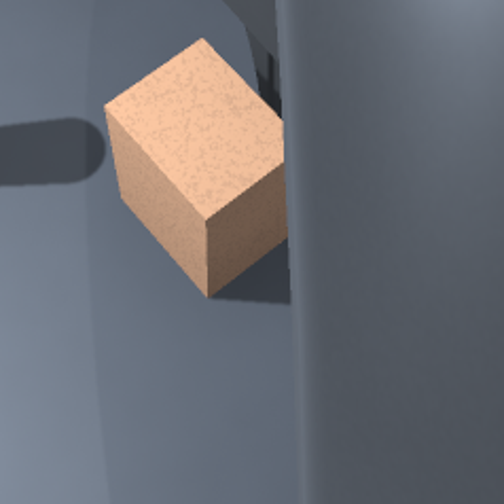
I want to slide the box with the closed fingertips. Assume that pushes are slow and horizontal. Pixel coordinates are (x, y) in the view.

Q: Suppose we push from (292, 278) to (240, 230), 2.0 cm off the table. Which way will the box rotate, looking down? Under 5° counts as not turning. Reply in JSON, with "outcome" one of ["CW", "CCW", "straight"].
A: {"outcome": "straight"}
